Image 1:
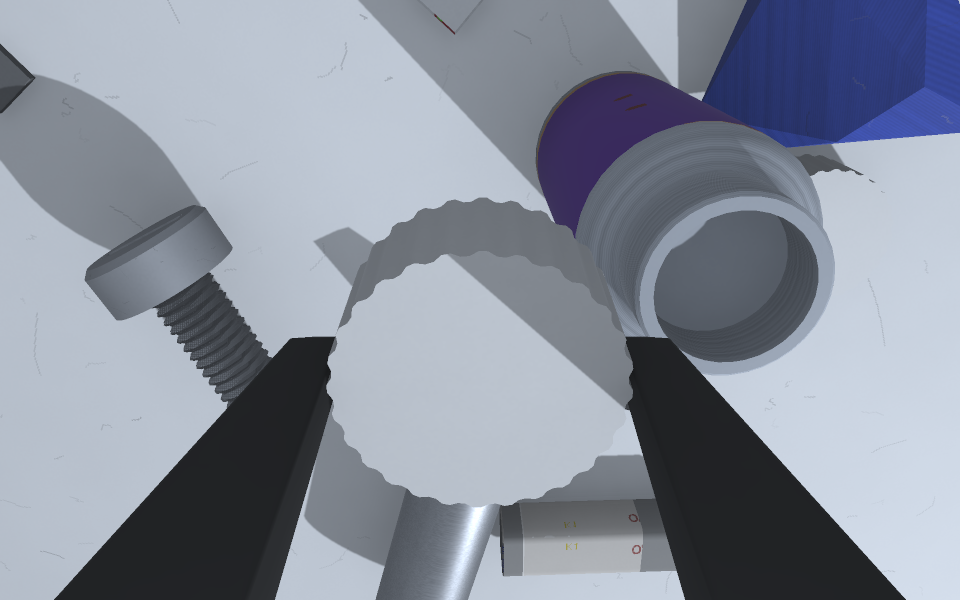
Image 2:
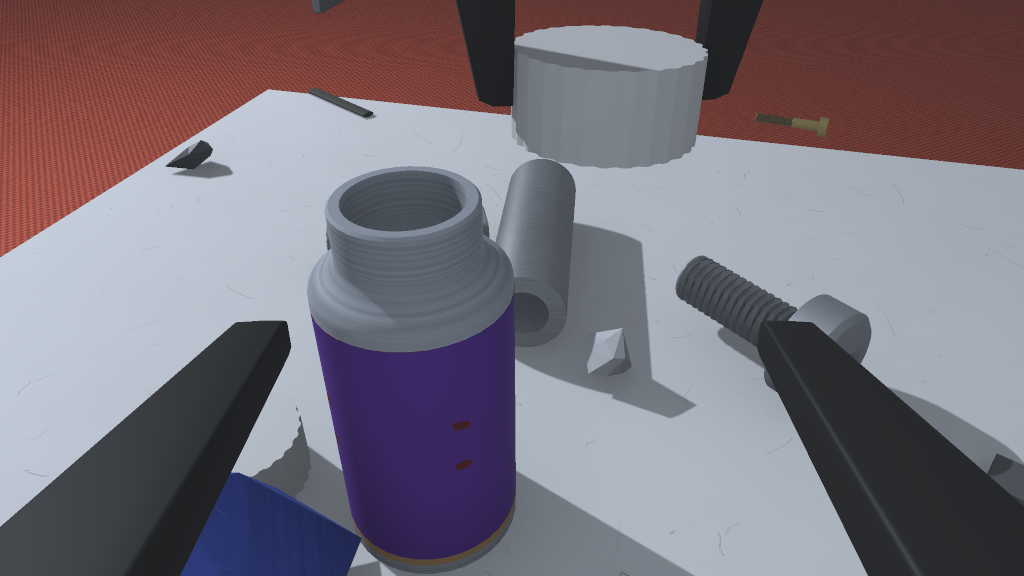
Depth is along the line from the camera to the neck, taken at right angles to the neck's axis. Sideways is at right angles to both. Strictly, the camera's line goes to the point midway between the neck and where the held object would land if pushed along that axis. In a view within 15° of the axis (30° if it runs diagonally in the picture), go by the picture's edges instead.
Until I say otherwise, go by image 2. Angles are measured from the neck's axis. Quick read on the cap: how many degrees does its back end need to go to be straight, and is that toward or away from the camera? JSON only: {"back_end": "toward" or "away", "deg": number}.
{"back_end": "toward", "deg": 4}
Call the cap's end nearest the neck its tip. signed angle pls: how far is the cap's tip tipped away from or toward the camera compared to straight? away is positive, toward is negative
-4°
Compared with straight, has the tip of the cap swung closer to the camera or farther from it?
closer
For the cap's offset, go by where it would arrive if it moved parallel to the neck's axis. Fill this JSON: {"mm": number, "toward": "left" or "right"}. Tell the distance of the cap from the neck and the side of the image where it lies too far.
{"mm": 44.4, "toward": "right"}
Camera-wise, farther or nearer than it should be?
Farther
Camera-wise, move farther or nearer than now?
Nearer
